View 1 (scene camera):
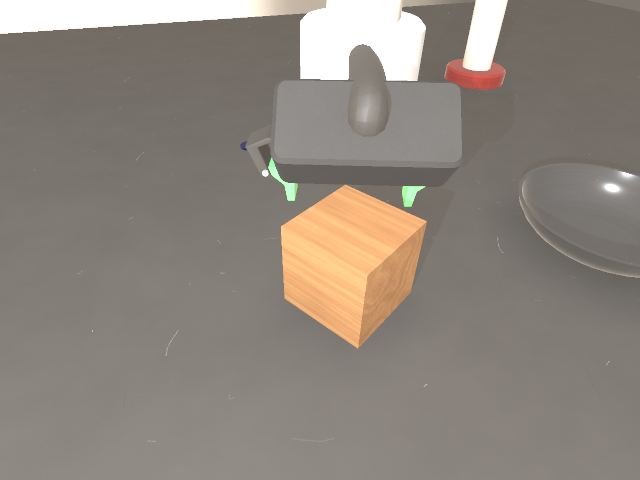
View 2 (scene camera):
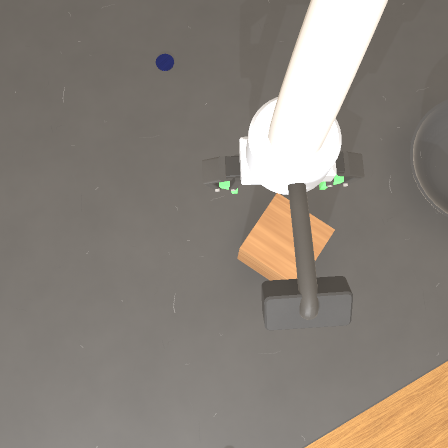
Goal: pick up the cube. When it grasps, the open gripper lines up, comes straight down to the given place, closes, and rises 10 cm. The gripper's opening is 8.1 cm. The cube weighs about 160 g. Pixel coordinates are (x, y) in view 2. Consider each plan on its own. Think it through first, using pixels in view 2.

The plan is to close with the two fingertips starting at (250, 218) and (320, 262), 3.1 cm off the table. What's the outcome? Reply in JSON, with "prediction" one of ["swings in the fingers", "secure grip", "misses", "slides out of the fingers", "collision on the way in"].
Way in: clear.
The fingers overlap it by 3.3 cm from their tips.
Width at the pads: 6.5 cm
Once gripped, the pads press on it about 5° from head-on.
Weight: about 160 g
Center of mass: (283, 244), 0.5 cm horizontally from the middle of where it's gripped
The pads can hold that.
Answer: {"prediction": "secure grip"}

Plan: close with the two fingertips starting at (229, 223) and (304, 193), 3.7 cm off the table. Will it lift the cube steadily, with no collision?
Way in: clear.
The fingers overlap it by 2.7 cm from their tips.
They meet a corner or a slope.
That's too steep for friction to hold.
Answer: No.

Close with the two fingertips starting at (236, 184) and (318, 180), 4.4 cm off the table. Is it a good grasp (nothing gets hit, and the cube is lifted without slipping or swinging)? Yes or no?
Way in: clear.
Between the pads: nothing. They close 0.6 cm to the side of it.
Answer: No

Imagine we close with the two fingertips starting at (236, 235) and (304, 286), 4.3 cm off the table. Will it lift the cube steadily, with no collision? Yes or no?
Way in: clear.
The fingers overlap it by 2.1 cm from their tips.
Width at the pads: 6.4 cm
Once gripped, the pads press on it head-on.
Weight: about 160 g
Center of mass: (283, 244), 2.6 cm horizontally from the middle of where it's gripped
The pads can hold that.
Answer: Yes

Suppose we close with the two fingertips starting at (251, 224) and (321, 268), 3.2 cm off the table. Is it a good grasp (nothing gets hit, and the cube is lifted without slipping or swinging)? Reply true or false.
Way in: clear.
The fingers overlap it by 3.2 cm from their tips.
Width at the pads: 6.5 cm
Once gripped, the pads press on it about 5° from head-on.
Weight: about 160 g
Center of mass: (283, 244), 0.0 cm horizontally from the middle of where it's gripped
The pads can hold that.
Answer: true
